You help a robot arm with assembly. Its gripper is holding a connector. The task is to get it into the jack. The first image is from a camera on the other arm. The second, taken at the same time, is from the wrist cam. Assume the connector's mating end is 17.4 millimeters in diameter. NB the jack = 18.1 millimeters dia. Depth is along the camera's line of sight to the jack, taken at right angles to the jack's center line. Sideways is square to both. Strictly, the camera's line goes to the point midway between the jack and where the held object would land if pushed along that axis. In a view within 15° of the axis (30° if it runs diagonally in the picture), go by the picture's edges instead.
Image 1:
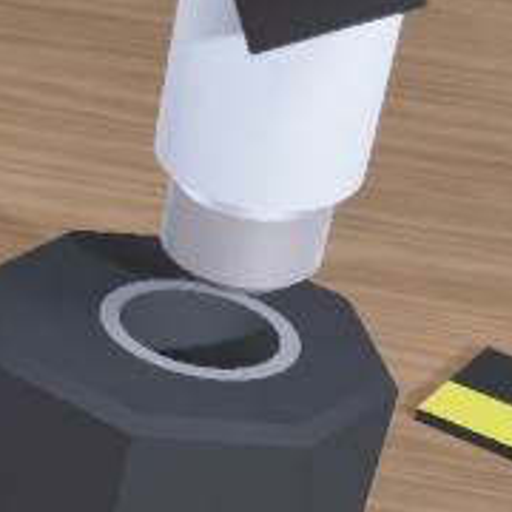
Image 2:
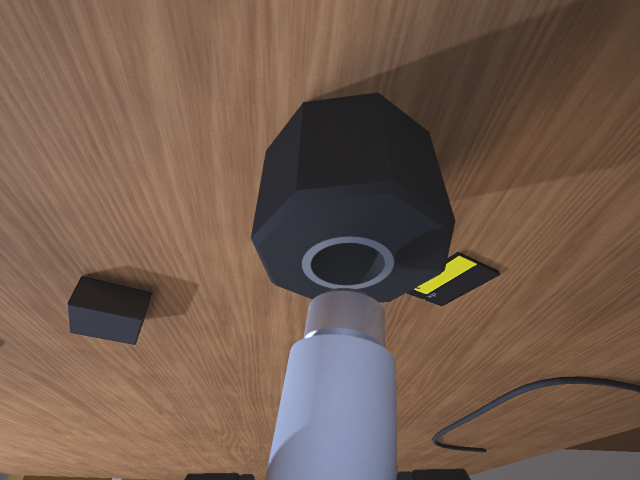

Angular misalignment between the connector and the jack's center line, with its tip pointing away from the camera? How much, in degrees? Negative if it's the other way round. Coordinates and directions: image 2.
3.5
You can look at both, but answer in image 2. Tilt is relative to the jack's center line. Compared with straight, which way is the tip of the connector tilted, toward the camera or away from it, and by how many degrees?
Away from the camera, 3.5°
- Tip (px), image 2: [347, 302]
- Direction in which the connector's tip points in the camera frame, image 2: [0.13, -0.74, 0.66]
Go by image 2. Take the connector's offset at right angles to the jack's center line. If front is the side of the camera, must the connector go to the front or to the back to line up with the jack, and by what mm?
To the front, 2 mm.
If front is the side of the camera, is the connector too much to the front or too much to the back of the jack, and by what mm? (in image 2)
Too much to the back, 2 mm.
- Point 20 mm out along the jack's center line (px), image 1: [237, 170]
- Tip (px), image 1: [236, 262]
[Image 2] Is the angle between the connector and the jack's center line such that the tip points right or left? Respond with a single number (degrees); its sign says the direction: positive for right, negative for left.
6.2
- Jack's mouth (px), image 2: [347, 265]
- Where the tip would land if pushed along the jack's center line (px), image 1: [219, 331]
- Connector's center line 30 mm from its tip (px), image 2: [334, 445]
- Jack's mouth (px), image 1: [199, 328]
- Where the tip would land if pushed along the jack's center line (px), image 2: [346, 270]
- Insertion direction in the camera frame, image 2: [0.02, -0.78, 0.63]
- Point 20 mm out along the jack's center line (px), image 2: [350, 344]
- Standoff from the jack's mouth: 9 mm
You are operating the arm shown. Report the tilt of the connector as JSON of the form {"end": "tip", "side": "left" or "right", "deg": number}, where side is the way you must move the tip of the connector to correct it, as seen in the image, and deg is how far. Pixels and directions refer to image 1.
{"end": "tip", "side": "left", "deg": 1.8}
